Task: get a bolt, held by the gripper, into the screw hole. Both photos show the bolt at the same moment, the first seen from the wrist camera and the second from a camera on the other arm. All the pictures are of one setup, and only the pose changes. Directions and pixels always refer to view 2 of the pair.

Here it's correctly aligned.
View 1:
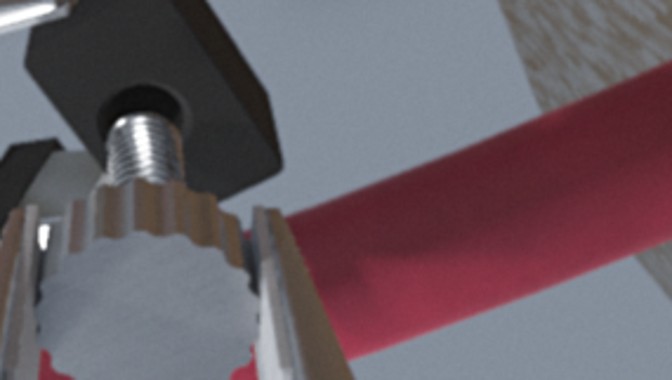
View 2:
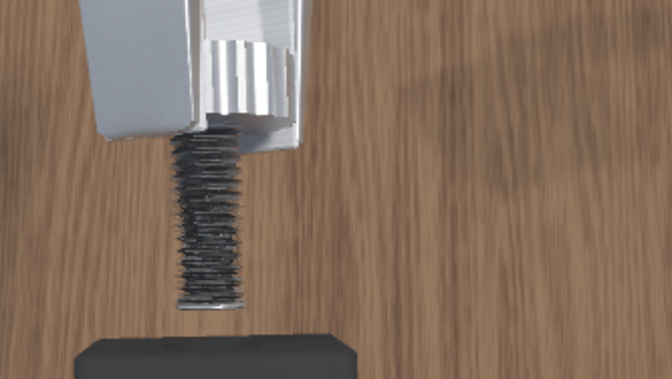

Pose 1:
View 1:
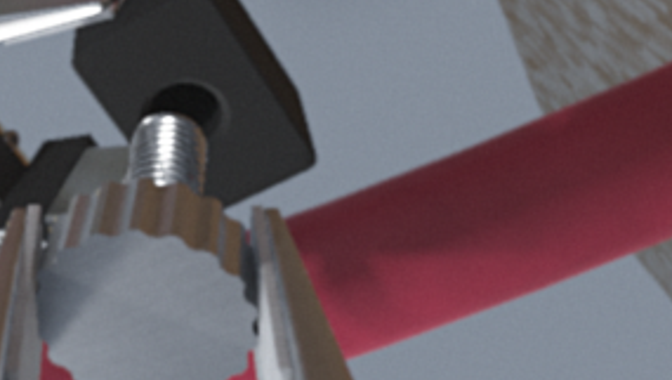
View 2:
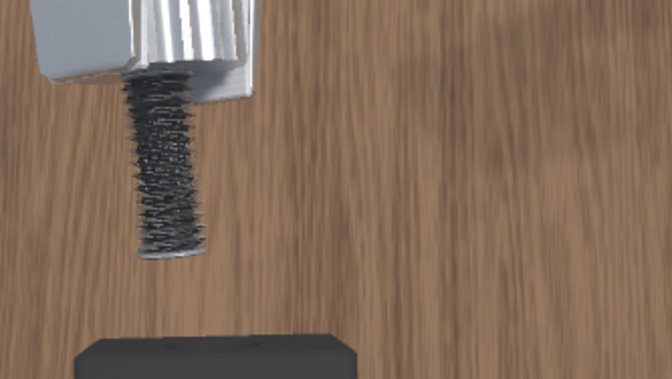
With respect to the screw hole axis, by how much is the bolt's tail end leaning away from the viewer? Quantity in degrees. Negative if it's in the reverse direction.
-6
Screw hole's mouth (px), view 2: (211, 345)
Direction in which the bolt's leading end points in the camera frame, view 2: [0.09, 0.99, 0.06]
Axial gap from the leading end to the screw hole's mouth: 14 mm

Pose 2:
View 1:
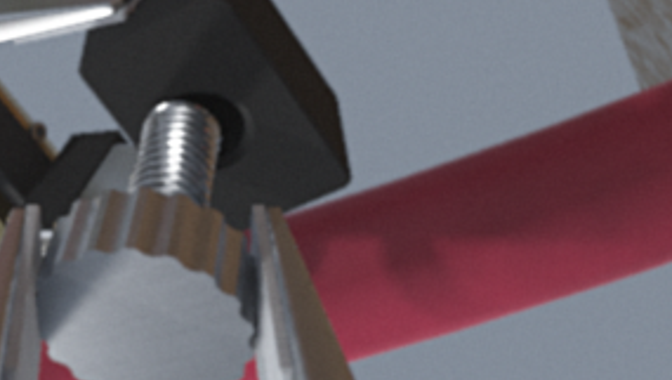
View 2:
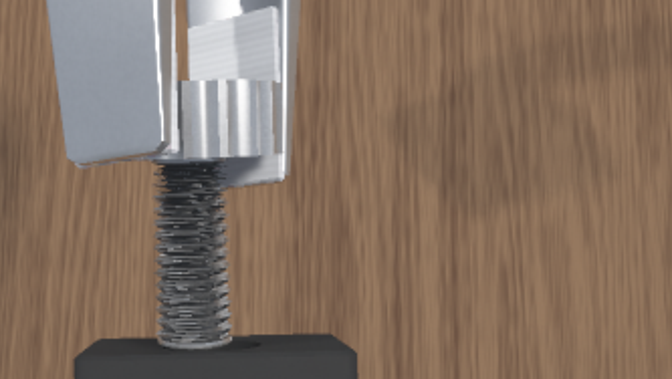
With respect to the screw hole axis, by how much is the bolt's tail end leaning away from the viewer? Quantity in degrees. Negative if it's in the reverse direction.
-7
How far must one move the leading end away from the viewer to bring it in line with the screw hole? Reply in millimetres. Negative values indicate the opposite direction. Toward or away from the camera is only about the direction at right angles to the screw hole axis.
+2
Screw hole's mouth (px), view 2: (211, 345)
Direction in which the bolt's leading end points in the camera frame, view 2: [0.03, 1.00, 0.09]
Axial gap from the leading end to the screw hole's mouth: 1 mm

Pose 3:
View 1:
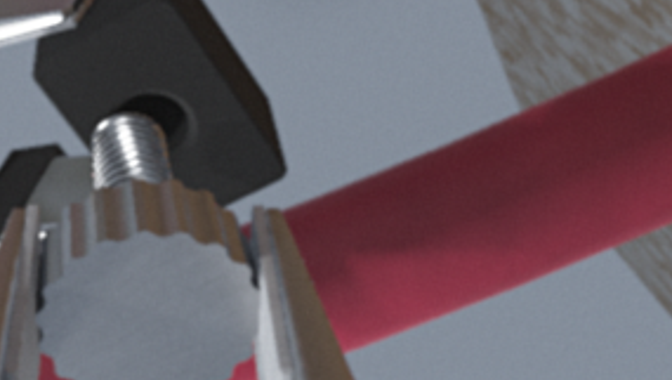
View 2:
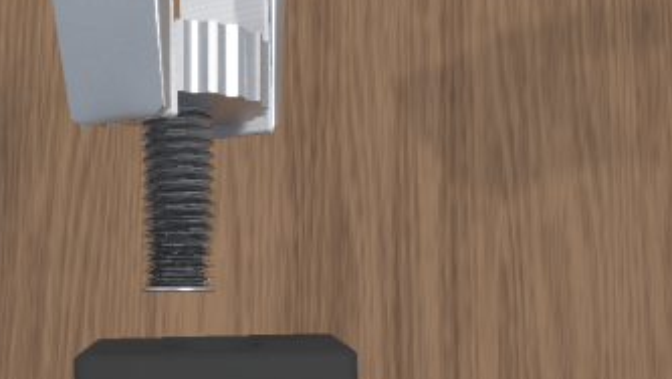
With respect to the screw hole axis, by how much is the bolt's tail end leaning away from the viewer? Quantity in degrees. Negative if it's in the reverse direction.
+3
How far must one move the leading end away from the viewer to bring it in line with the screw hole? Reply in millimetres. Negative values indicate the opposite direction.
+1
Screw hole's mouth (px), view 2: (211, 345)
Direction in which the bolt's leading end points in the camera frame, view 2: [0.00, 1.00, -0.08]
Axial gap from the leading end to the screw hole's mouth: 9 mm
